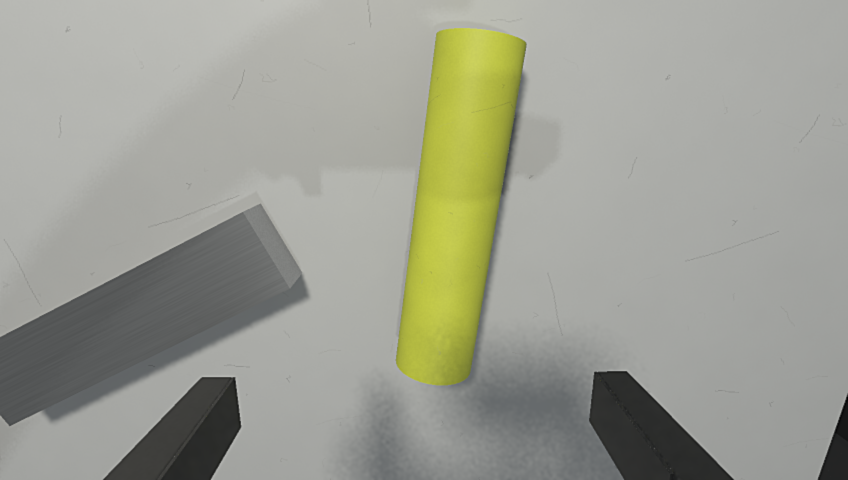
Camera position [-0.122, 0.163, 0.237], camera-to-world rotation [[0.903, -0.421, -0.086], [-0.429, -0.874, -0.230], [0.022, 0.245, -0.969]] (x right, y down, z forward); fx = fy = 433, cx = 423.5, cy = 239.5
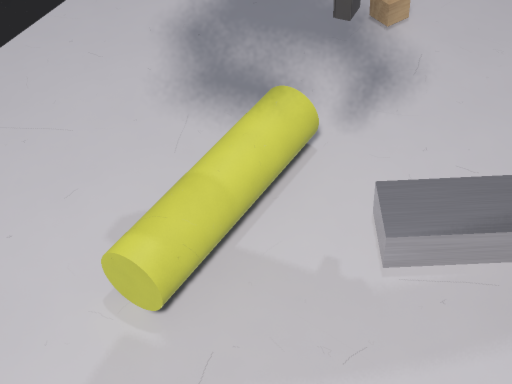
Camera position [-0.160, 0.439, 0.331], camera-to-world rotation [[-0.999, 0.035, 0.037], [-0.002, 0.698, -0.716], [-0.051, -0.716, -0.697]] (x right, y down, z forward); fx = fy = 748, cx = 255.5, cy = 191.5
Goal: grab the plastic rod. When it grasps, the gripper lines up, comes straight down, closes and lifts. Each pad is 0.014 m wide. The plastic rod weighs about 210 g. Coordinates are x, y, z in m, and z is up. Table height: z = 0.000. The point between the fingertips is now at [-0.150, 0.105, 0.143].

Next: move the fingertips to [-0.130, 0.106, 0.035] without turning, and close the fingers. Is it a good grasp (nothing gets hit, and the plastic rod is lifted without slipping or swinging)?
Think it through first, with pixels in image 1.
Open fingertips: [361, 247] and [541, 246]
Their height above the table: 0.035 m
Way in: clear.
The fingers overlap it by 0.007 m from their tips.
They meet a corner or a slope.
That's too steep for friction to hold.
Answer: No
